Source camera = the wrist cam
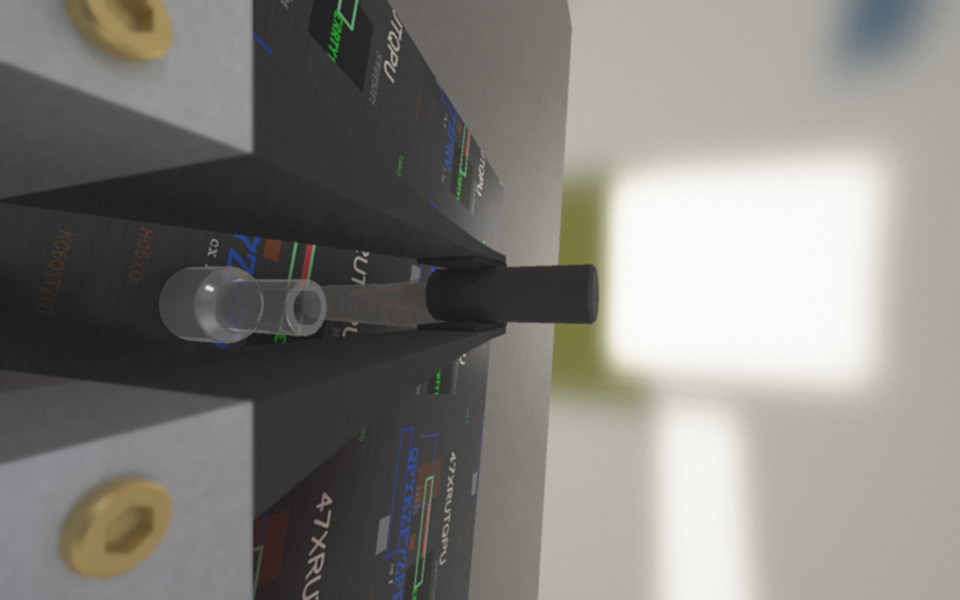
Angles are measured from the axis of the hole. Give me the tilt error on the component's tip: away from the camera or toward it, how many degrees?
Away from the camera, 1.8°
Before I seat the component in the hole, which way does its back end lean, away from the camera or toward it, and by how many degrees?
Toward the camera, by 1.8 degrees.
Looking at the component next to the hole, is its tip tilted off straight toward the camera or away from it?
Its tip is tilted off away from the camera.
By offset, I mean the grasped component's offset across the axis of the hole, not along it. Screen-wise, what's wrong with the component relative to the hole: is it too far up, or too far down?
It's too far up on the screen.
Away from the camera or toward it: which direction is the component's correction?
Away from the camera.
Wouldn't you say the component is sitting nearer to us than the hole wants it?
Yes
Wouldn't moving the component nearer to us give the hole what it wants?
No
